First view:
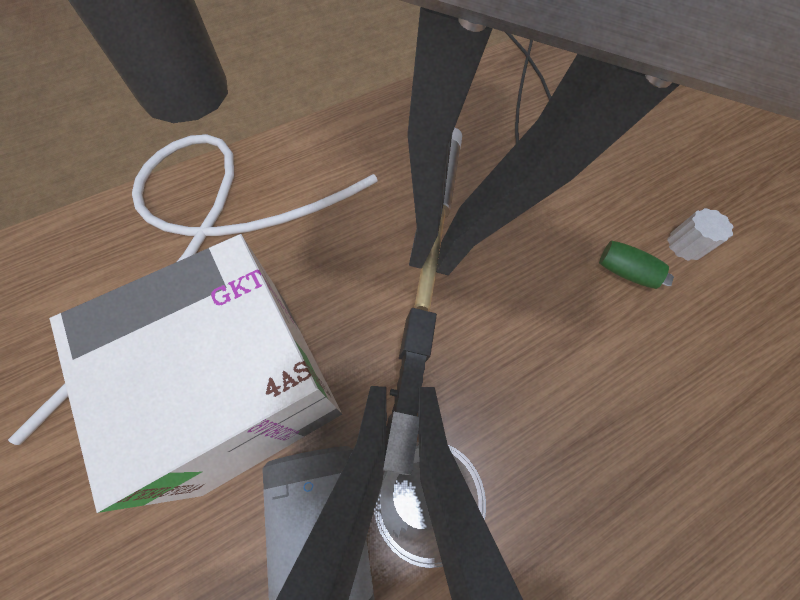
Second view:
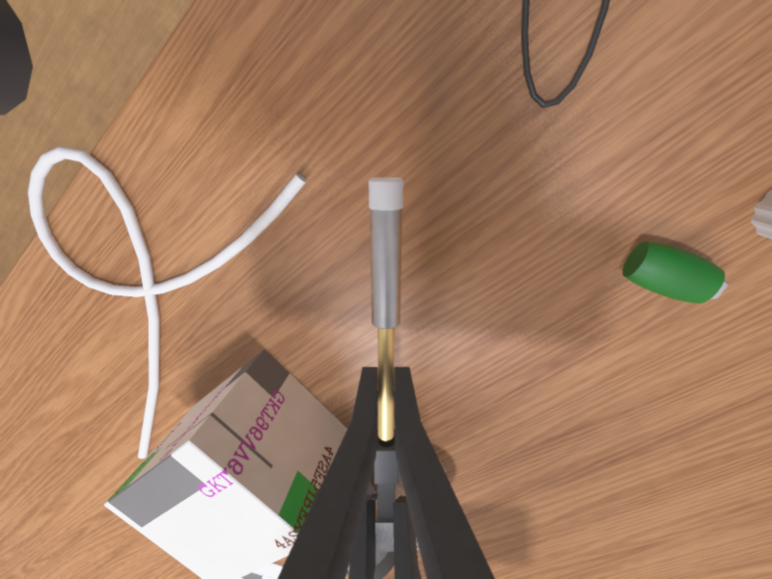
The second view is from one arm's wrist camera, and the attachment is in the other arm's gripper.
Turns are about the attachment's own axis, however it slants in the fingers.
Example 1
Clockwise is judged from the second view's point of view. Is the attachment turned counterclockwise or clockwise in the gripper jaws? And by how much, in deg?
10 degrees counterclockwise

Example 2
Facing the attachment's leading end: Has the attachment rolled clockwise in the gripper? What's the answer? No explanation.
No
